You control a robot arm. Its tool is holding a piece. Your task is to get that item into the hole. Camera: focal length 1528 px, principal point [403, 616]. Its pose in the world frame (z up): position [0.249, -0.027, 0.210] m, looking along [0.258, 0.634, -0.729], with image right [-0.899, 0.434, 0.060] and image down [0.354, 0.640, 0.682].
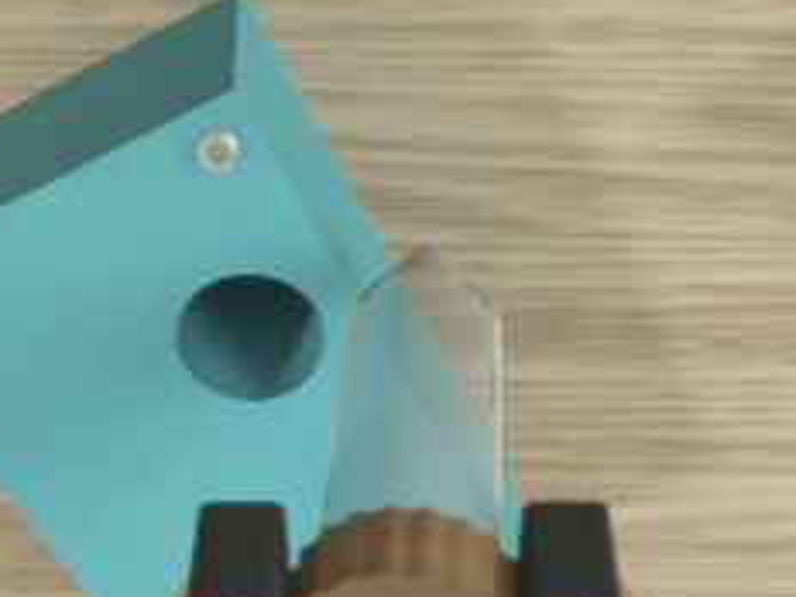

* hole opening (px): [250, 339]
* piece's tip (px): [428, 258]
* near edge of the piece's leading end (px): [427, 242]
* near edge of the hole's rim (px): [244, 273]
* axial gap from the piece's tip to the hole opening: 3.8 mm
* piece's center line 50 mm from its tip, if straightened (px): [462, 504]
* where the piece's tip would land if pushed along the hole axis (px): [426, 244]
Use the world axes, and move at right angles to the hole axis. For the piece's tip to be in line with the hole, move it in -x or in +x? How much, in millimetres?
+x, 27.2 mm
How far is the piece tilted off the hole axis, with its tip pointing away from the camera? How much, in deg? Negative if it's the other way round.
-3
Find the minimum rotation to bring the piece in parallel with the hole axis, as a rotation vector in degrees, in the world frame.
[0, -7, 0]
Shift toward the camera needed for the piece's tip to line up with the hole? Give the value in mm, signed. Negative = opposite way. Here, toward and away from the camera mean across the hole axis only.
-13.2
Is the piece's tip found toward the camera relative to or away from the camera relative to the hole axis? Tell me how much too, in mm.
toward, 13.2 mm
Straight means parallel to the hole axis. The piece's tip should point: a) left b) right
a
